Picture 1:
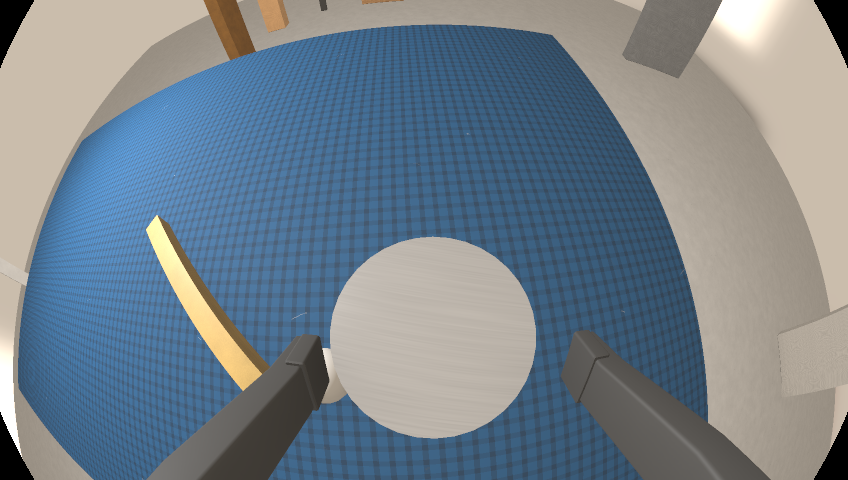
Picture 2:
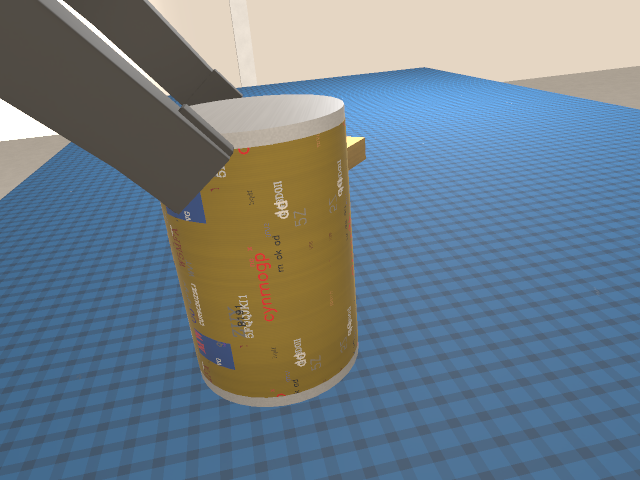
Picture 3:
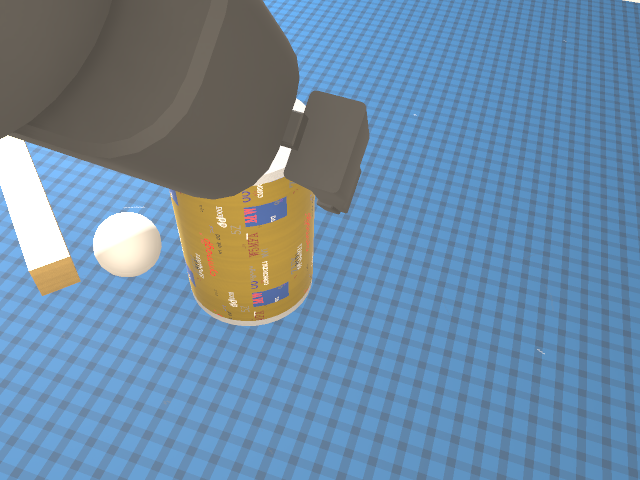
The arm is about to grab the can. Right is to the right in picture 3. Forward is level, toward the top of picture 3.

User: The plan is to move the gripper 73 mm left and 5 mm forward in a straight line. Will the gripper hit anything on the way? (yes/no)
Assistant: yes
